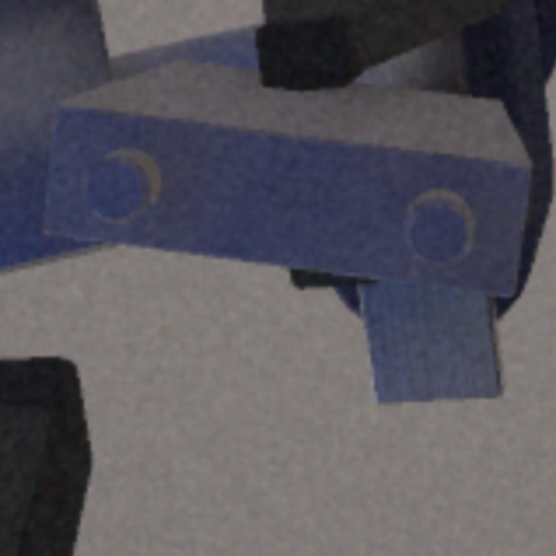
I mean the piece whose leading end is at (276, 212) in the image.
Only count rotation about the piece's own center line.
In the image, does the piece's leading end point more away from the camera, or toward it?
Toward
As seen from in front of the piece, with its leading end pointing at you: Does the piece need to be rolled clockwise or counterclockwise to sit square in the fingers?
Counterclockwise
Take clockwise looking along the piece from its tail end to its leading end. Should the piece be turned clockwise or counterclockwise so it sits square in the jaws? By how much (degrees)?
Clockwise, 15 degrees
